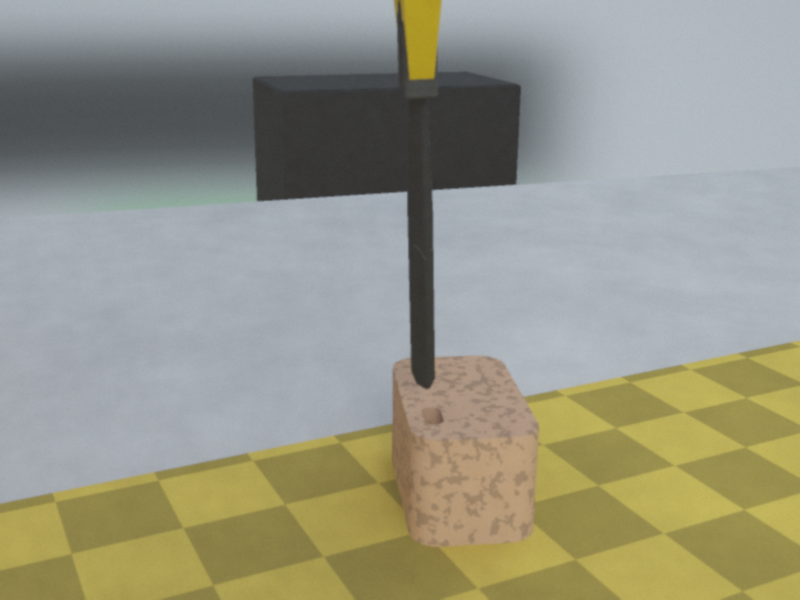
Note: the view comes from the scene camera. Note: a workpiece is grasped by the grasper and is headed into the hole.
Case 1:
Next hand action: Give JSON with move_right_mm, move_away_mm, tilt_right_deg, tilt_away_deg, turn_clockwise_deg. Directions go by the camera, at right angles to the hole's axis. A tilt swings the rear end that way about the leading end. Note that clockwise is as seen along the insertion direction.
{"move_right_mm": 3.3, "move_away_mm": -3.4, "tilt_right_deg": 2, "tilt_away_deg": 6, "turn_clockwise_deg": 29}

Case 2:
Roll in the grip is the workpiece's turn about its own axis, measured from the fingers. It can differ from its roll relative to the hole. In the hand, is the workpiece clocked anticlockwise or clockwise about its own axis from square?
anticlockwise

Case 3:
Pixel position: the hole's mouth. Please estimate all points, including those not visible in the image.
(432, 415)

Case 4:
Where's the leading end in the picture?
(423, 385)

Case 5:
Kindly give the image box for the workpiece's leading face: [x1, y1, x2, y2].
[416, 381, 430, 389]

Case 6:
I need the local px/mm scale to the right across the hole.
3.1

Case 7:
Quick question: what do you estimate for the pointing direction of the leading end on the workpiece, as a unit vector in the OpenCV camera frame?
[0.02, 0.92, 0.40]

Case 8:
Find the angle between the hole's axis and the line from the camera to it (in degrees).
65°

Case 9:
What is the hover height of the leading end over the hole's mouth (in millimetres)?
9 mm

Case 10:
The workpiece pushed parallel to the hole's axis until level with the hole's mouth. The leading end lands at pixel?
(422, 411)
